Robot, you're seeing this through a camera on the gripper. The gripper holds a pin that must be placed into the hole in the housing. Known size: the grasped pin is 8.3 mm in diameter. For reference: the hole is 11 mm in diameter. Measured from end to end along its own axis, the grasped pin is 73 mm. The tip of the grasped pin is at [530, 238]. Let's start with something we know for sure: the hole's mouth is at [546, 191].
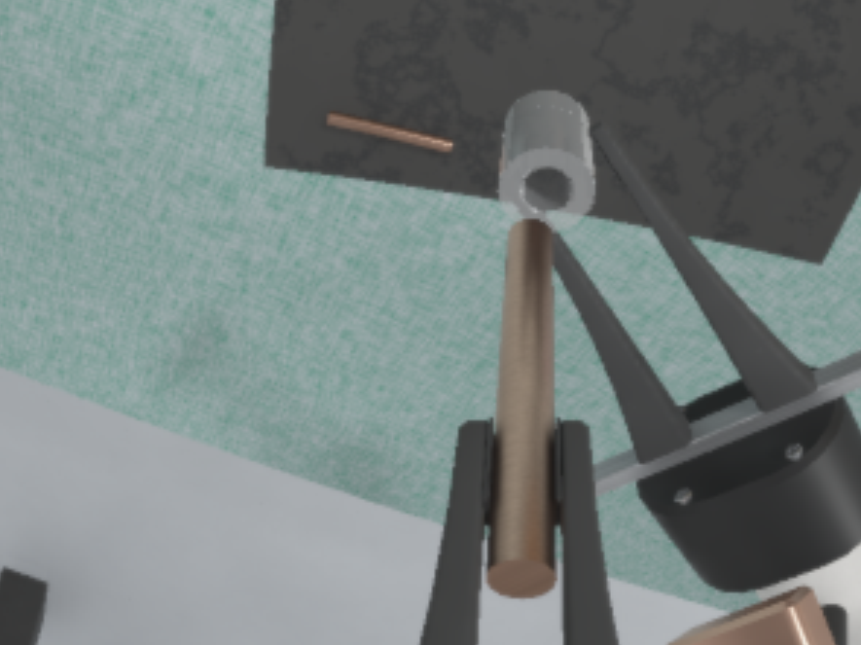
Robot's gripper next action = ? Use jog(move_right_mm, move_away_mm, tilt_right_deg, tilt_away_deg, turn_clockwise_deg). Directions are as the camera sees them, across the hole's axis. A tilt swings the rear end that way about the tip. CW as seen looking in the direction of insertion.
jog(3.1, 8.5, 0, 0, 0)
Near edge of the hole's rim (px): [547, 169]
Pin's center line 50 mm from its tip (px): [524, 437]
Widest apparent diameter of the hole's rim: 50 px
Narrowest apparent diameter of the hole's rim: 43 px
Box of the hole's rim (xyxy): [521, 169, 572, 212]
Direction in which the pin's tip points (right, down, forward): [-0.01, -0.71, 0.71]
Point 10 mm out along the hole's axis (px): [546, 214]
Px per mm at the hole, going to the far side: 4.0
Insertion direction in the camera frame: [-0.01, -0.71, 0.71]
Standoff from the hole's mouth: 33.1 mm
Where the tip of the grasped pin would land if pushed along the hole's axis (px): [532, 156]
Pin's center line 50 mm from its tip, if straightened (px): [524, 437]
